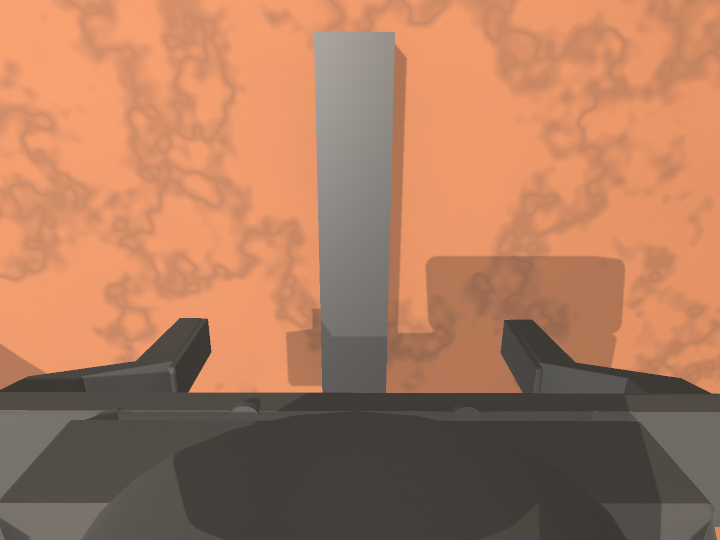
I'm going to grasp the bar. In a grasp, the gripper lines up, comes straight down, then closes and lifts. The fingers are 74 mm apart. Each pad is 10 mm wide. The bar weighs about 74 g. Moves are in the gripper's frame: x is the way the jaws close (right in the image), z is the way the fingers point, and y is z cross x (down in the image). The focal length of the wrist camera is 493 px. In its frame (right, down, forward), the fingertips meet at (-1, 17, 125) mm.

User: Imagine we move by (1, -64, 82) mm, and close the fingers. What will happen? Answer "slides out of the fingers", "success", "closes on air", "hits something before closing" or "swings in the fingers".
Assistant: success

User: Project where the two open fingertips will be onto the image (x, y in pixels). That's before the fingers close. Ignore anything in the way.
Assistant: (258, 77) and (459, 78)
